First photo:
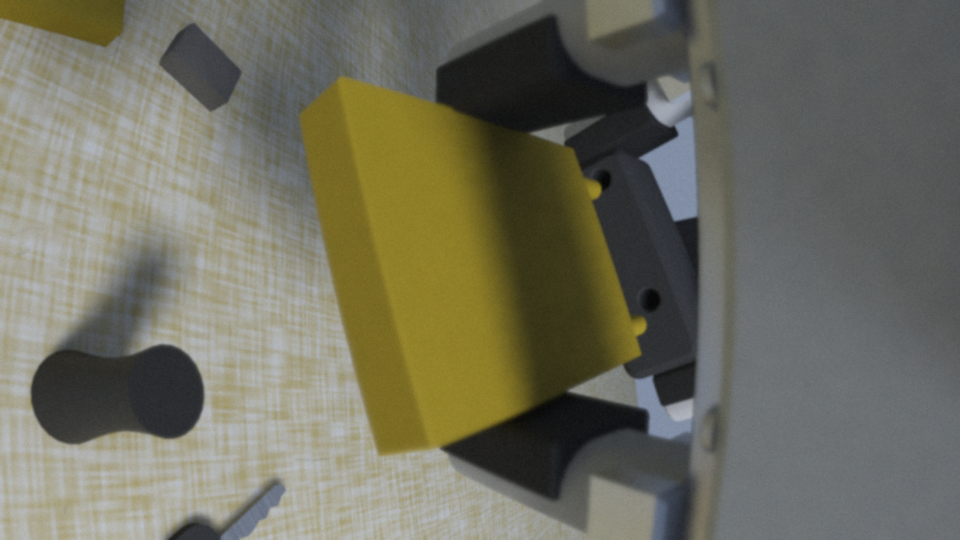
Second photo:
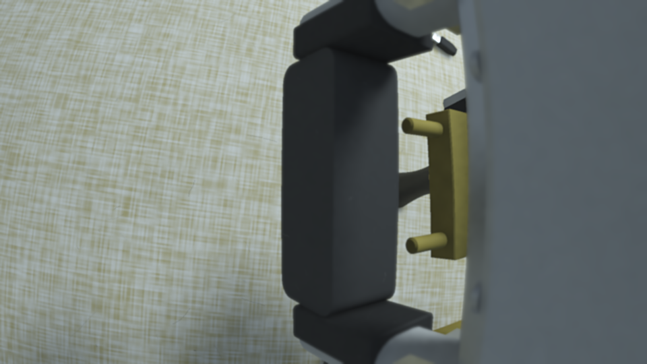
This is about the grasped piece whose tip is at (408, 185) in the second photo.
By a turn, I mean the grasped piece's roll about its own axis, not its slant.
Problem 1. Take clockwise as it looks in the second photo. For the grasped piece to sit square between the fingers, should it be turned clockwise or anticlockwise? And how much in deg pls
Anticlockwise, 19°
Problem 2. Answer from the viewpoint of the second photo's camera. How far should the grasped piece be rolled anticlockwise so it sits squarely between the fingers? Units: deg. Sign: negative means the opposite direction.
19
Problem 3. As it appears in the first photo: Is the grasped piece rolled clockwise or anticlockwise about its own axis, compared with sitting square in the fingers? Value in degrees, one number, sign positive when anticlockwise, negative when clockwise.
19
